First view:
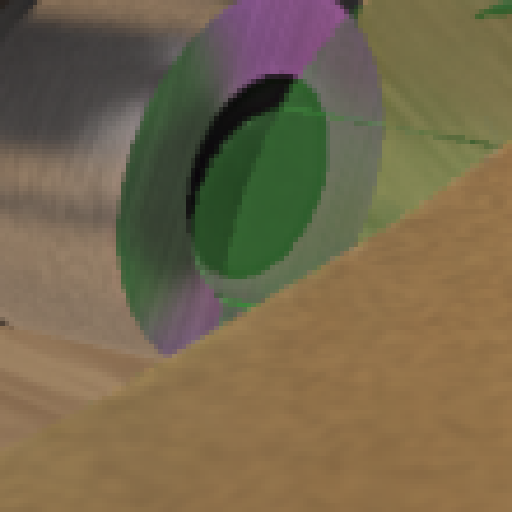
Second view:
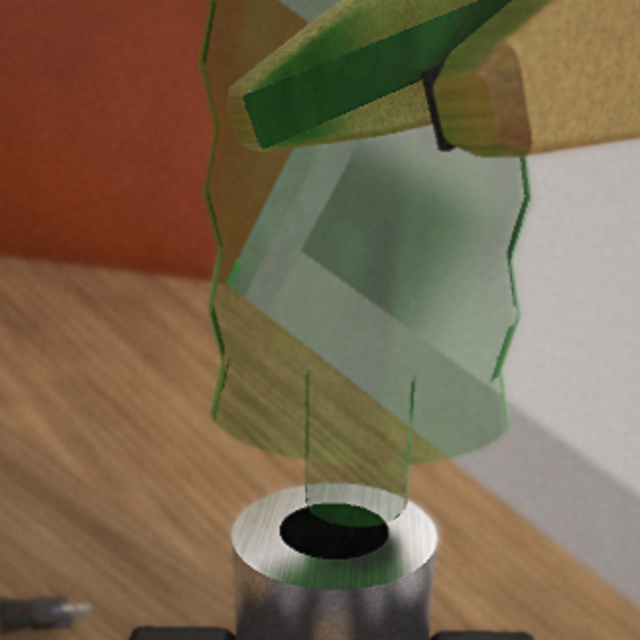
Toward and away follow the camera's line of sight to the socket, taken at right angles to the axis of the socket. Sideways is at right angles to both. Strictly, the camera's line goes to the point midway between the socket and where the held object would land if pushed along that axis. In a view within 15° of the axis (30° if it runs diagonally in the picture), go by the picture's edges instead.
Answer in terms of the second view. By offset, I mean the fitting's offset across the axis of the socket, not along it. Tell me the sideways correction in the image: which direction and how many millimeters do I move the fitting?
Left, 2 mm

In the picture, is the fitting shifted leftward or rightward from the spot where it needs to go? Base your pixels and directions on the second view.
It's shifted rightward.

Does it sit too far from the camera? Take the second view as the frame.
Yes.

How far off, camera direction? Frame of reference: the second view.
1 mm too far from the camera.
